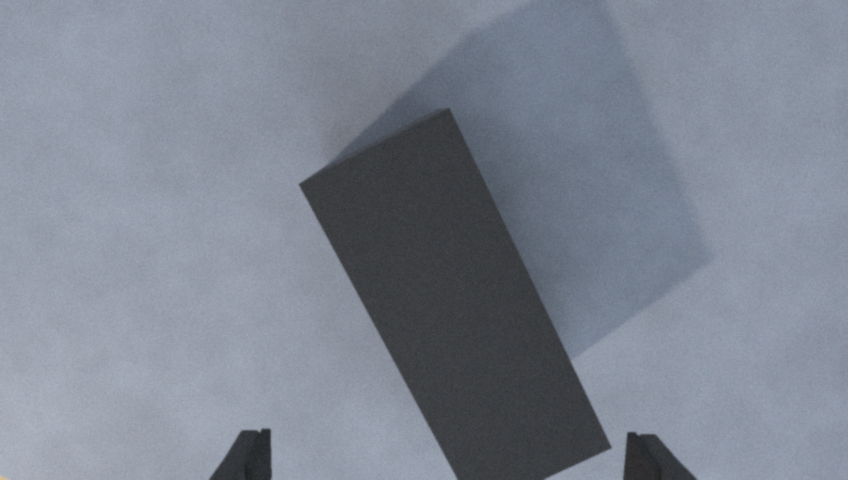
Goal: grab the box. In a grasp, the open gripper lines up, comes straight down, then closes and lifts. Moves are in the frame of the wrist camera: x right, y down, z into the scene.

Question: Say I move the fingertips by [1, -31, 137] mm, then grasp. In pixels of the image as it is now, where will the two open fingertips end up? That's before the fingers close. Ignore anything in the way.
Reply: [351, 269] and [524, 272]

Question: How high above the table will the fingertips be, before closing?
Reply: 28 mm

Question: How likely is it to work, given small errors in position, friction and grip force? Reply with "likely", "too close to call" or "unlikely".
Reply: too close to call
